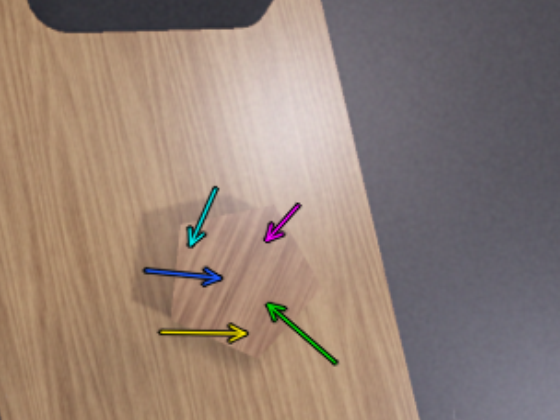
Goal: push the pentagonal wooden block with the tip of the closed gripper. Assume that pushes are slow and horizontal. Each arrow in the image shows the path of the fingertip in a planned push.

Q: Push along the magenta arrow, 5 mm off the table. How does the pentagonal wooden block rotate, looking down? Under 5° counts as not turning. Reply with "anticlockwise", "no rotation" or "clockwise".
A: no rotation
